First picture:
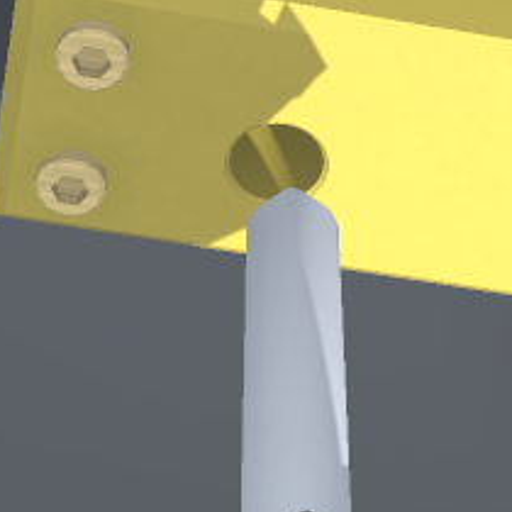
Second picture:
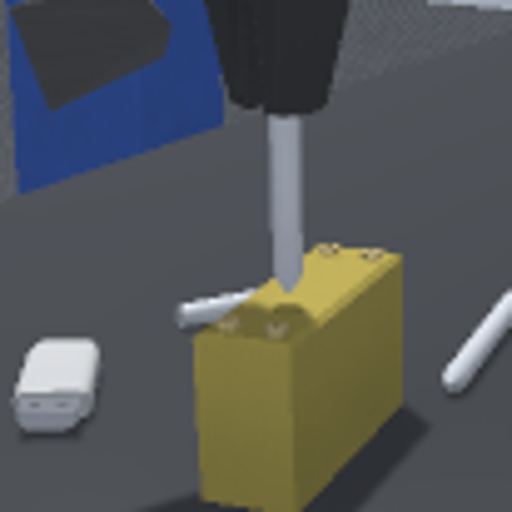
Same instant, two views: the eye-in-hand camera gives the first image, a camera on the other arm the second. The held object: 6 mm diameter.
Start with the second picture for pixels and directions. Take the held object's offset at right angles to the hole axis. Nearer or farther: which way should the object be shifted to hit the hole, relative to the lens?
Nearer
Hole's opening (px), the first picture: [276, 165]
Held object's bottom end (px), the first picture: [292, 198]
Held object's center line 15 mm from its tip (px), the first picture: [293, 348]
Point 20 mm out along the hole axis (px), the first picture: [277, 362]
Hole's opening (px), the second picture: [287, 308]
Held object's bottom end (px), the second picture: [288, 290]
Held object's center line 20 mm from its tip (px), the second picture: [286, 195]
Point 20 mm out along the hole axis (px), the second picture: [284, 214]
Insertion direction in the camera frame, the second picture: [-0.01, 0.94, 0.33]
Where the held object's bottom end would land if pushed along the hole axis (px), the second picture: [289, 307]
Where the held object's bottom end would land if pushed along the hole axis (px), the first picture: [291, 167]
